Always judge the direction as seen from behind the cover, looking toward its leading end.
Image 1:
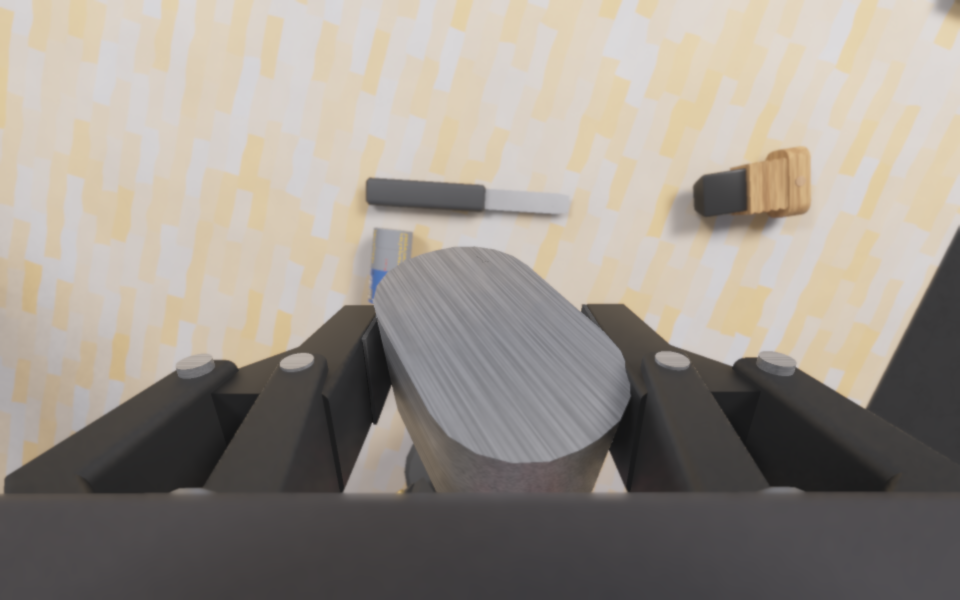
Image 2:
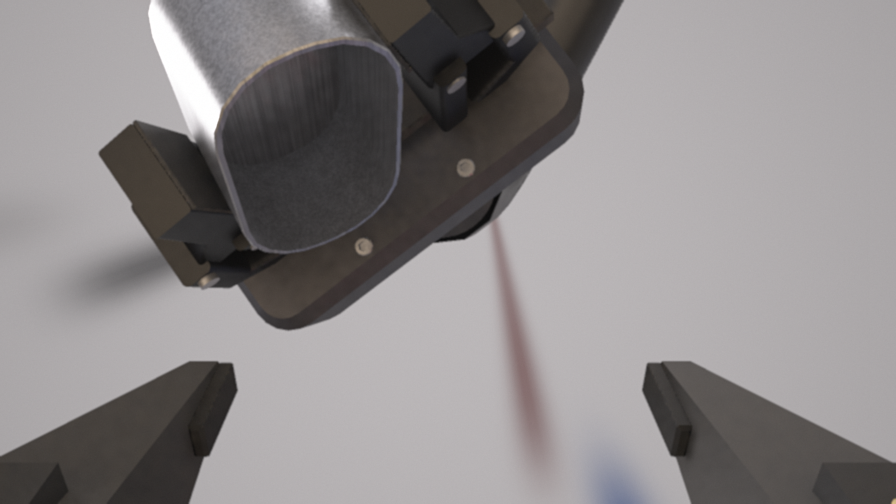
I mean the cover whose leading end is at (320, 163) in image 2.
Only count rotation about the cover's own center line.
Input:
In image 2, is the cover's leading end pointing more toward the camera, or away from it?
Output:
Toward
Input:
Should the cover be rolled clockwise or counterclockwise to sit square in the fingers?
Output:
Clockwise
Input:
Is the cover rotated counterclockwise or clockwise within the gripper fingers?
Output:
Counterclockwise
